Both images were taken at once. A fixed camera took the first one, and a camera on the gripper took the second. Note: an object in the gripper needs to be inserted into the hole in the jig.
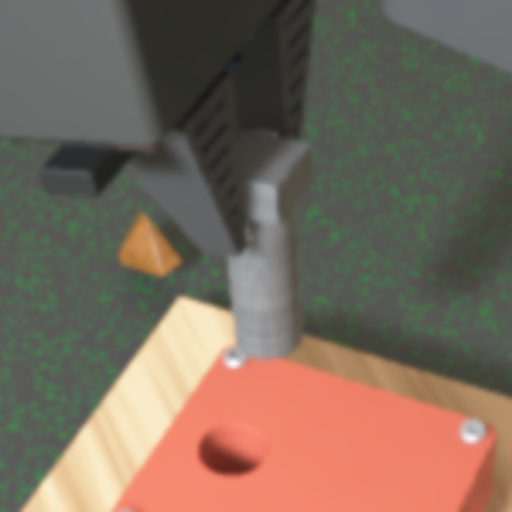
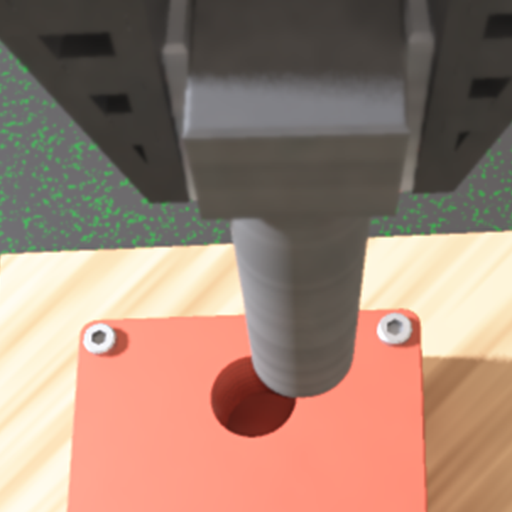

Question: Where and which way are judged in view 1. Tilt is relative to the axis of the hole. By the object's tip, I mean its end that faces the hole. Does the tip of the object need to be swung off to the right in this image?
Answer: No.

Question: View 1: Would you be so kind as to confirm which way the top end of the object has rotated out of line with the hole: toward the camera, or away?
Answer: Away

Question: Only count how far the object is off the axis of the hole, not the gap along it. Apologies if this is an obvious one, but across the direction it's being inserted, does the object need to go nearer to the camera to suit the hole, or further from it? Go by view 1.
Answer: nearer

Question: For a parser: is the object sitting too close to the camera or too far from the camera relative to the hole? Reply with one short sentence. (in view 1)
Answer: It is too far from the camera.

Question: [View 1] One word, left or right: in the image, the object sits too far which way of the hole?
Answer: right

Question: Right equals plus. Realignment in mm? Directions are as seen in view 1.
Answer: -10 mm
